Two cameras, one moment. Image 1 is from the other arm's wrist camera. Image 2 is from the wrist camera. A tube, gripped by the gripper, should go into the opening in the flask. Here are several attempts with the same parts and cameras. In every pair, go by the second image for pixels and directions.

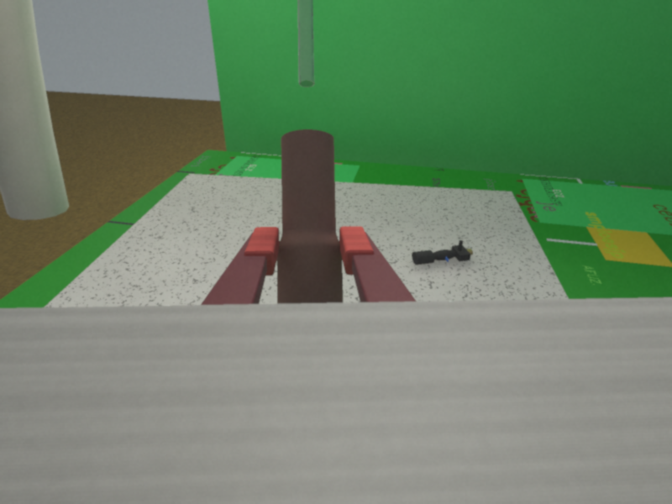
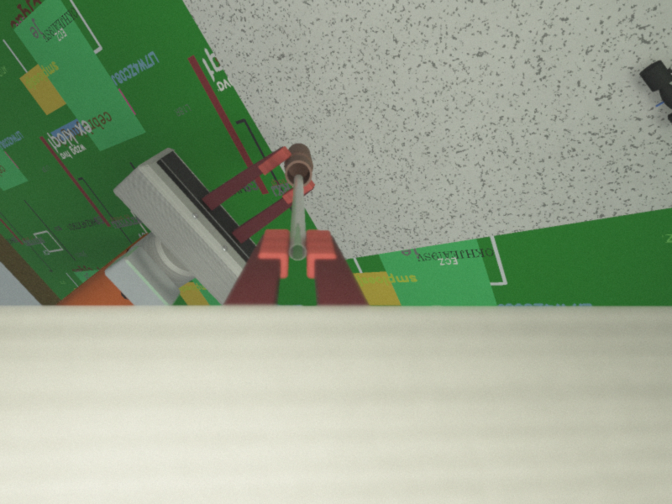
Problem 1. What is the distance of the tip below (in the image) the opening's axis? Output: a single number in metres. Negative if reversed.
0.000
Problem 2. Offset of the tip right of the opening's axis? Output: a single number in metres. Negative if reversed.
0.000
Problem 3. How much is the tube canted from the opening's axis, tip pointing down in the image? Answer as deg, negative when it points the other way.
0.0
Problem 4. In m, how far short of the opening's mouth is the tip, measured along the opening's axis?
0.019 m

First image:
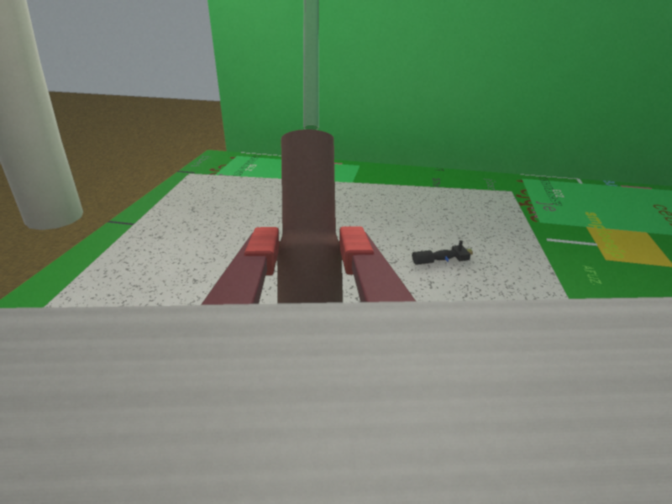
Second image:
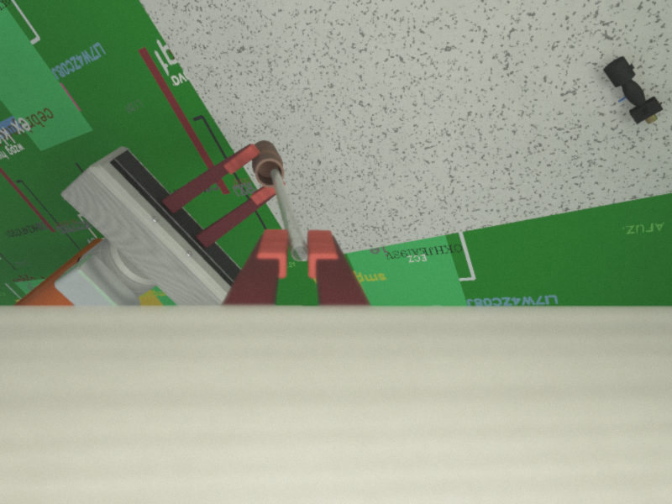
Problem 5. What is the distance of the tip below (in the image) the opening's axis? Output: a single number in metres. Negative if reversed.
-0.001
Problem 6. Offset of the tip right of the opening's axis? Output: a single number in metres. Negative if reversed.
0.003
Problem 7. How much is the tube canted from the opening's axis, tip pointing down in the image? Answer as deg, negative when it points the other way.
-1.3
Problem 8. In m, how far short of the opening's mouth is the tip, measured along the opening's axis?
0.005 m

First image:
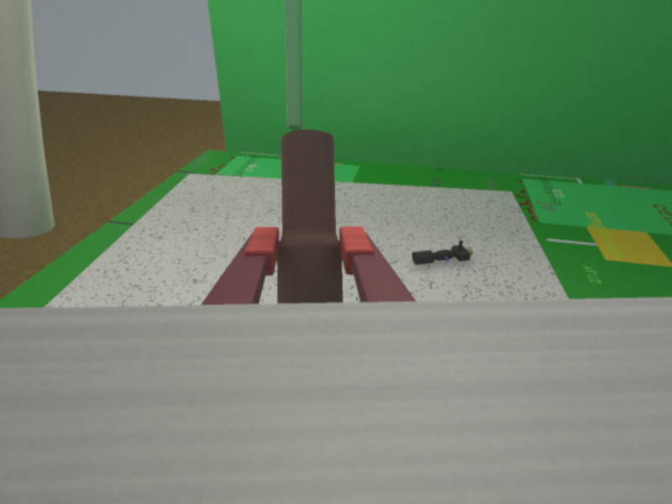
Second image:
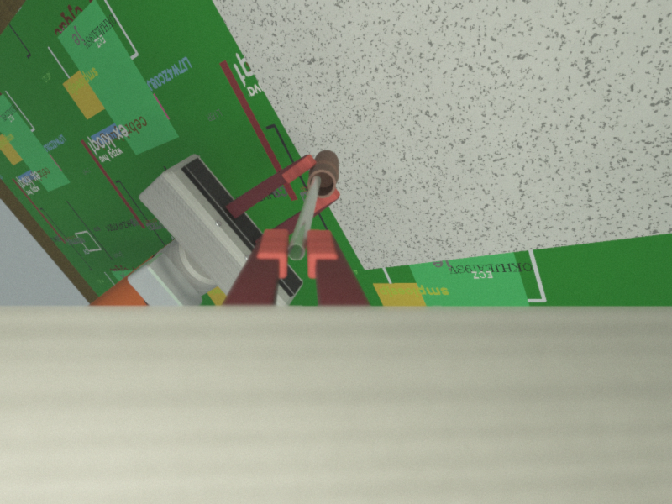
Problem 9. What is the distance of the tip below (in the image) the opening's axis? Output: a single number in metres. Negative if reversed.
-0.003
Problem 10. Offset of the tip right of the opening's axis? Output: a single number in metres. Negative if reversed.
-0.003
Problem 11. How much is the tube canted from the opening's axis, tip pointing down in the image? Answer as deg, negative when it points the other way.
0.0
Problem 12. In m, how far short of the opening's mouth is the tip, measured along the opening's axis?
0.004 m

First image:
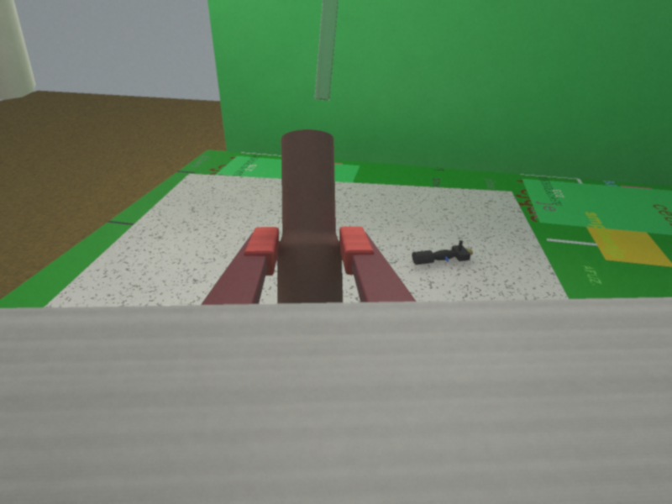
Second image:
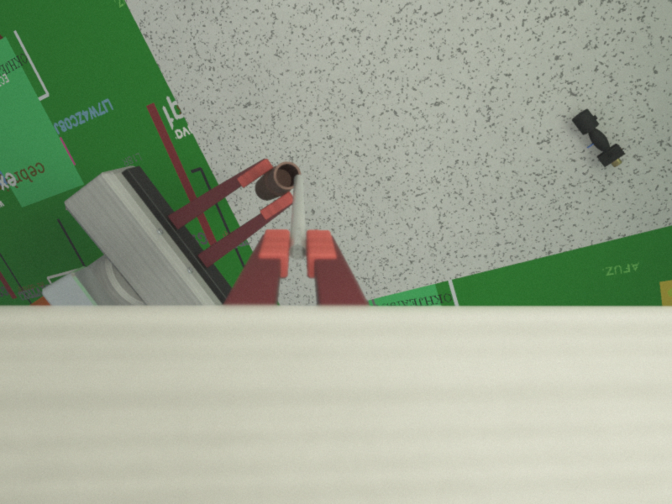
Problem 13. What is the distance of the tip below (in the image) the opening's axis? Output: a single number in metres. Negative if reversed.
0.003
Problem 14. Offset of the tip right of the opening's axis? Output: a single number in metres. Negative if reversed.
0.004
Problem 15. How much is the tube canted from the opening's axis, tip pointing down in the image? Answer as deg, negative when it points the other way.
-14.3
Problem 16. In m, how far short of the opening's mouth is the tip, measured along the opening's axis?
0.015 m

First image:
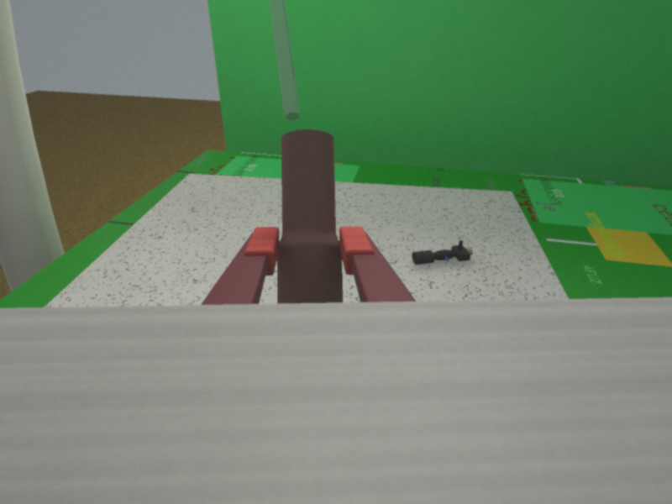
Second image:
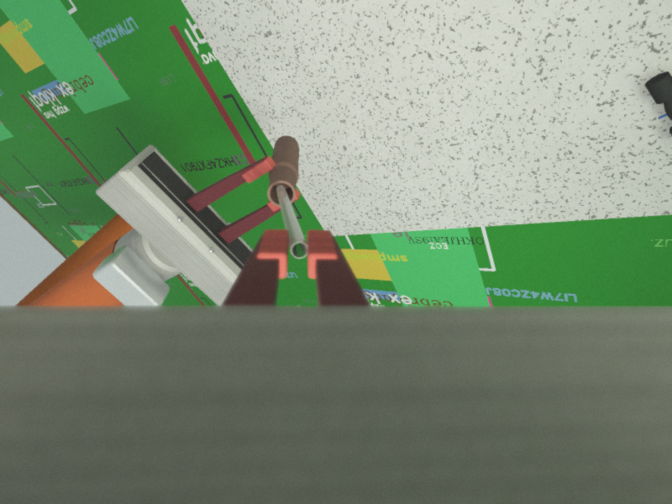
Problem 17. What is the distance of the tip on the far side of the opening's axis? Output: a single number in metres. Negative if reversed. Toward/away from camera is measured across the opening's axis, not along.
-0.006
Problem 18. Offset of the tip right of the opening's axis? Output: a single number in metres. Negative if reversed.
-0.001
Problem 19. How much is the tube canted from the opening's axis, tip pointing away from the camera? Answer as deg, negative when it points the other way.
12.5
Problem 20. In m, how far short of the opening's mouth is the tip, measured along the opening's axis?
0.009 m
